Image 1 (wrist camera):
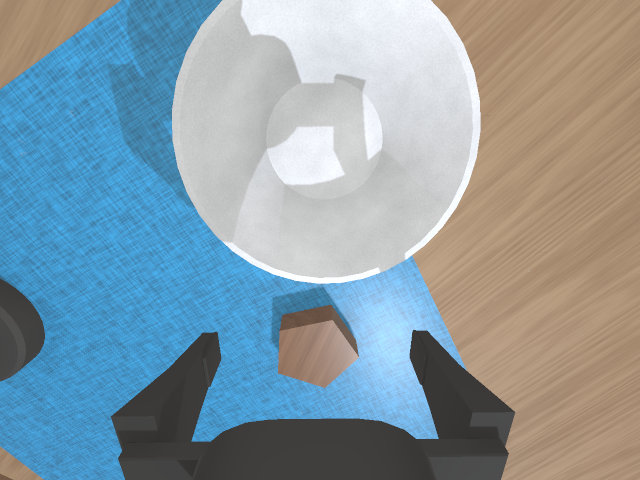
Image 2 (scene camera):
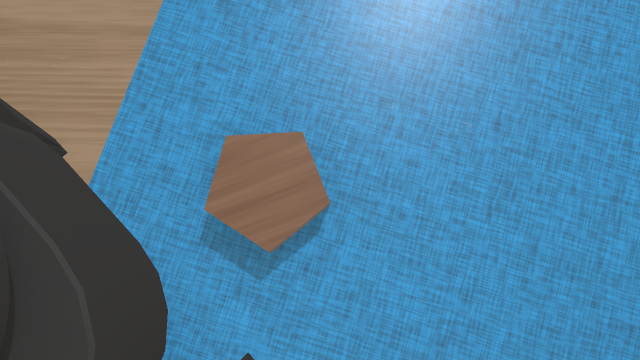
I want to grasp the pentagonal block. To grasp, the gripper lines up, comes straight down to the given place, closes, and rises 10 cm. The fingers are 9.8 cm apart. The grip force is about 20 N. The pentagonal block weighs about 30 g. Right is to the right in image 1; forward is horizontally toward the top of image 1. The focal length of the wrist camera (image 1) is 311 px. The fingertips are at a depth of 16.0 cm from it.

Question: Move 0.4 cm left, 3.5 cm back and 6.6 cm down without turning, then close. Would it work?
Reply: Yes.

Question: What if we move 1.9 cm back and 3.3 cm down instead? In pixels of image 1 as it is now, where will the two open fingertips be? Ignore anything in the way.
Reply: [238, 334] and [393, 332]

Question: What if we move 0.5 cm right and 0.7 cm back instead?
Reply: [230, 355] and [418, 353]
